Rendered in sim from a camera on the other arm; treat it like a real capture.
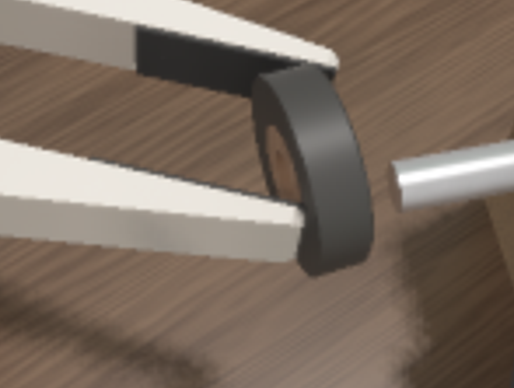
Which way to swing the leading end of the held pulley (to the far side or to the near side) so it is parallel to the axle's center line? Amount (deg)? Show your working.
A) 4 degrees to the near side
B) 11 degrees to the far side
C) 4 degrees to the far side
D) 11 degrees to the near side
If it were straight, the held pulley would be seen about 79° from end-on
It's seen about 75° from end-on
Its tail end leans 79 - 75 = 4° to the near side, so its leading end points to the far side
Answer: A
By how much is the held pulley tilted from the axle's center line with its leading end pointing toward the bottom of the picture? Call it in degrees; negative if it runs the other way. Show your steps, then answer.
Leading end at (336, 163)
10 mm back along its center line: (285, 177)
If it were straight, that would be at (283, 172)
The difference has a component of 5.5 px toward the bottom of the picture
At about 5.49 px/mm, that's 5.5 / 5.49 = 1.0 mm
Its tail end leans asin(1.0 / 10) = 6° that way, so its leading end points toward the top of the picture
Answer: -6
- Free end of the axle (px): (394, 187)
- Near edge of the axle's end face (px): (400, 186)
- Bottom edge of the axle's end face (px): (399, 213)
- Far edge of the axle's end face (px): (388, 188)
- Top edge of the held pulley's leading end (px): (308, 64)
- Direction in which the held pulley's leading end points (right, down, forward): [0.95, -0.26, 0.18]
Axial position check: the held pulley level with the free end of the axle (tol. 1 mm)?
No
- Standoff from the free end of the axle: 9.9 mm
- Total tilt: 7 degrees
